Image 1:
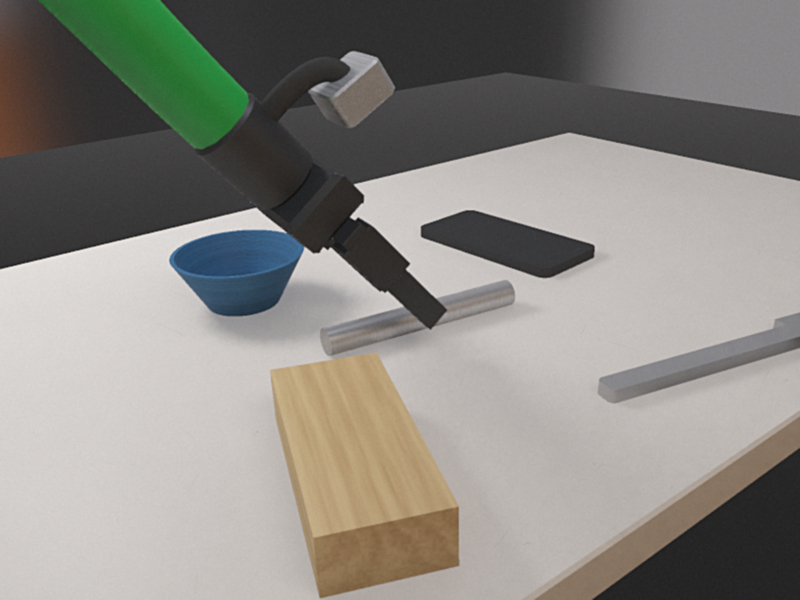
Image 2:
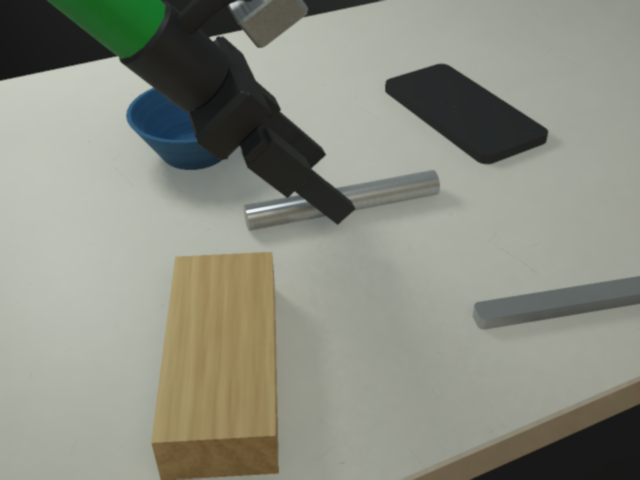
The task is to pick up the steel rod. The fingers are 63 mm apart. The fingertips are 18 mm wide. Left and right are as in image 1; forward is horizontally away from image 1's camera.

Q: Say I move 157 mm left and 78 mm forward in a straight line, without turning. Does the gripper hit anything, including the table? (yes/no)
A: yes
